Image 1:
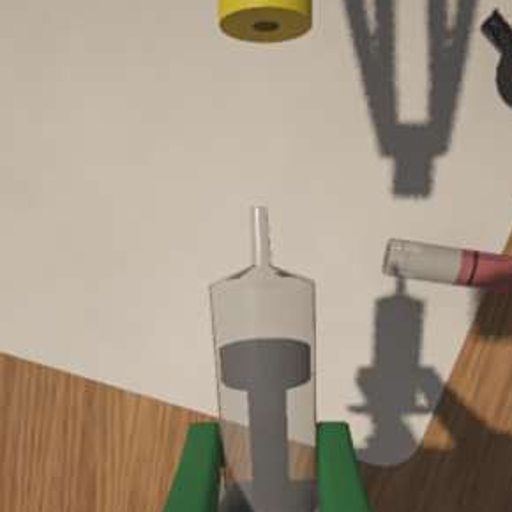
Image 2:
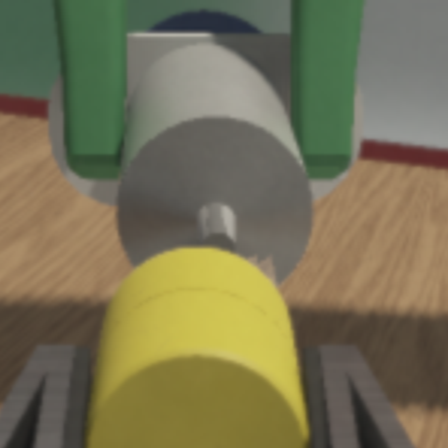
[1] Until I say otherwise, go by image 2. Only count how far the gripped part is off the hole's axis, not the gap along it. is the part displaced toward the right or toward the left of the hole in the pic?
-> toward the right
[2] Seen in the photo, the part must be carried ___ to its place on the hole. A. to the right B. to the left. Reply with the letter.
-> B
